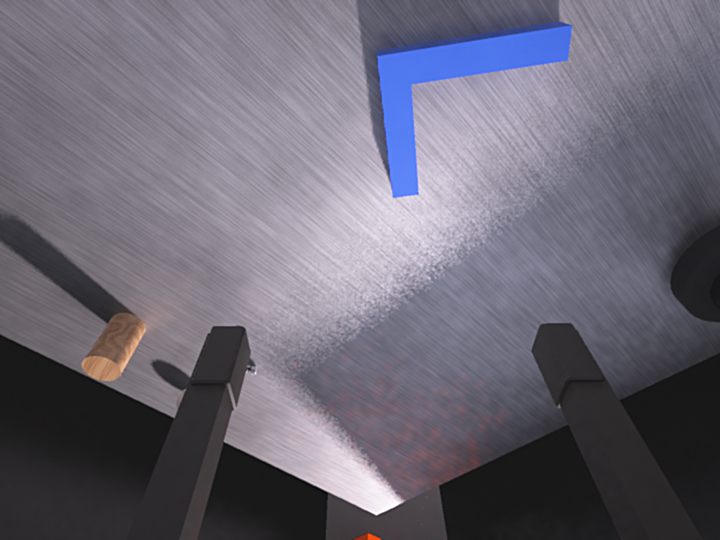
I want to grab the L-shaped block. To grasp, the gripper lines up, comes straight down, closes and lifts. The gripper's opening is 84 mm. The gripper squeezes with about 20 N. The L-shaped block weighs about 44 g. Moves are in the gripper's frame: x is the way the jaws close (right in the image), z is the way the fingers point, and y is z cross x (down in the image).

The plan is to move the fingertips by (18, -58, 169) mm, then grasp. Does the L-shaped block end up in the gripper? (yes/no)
no

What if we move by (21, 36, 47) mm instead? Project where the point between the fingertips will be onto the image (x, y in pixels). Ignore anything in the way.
(428, 320)

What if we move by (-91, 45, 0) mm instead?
(128, 432)
